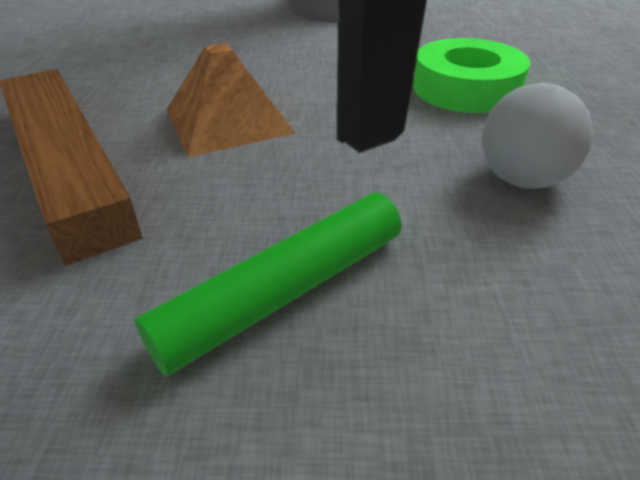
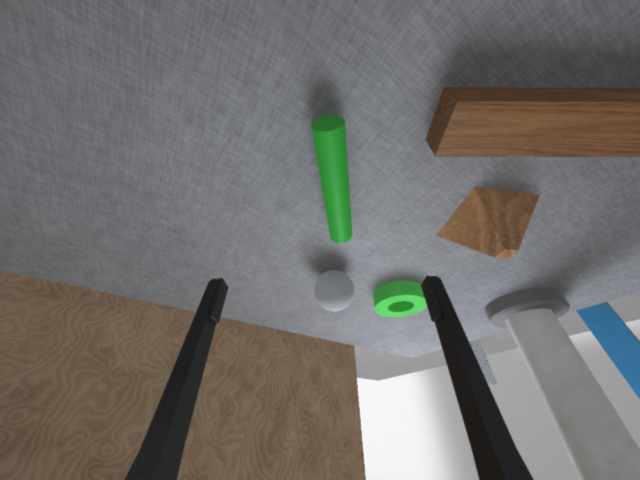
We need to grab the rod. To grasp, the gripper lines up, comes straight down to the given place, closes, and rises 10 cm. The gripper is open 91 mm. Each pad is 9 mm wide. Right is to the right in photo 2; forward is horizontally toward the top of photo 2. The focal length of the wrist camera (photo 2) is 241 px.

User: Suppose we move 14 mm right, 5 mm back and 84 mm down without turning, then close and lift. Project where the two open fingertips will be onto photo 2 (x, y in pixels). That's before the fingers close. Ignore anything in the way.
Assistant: [278, 180] and [407, 178]

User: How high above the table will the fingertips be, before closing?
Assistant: 7 mm

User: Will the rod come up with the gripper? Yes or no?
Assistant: Yes
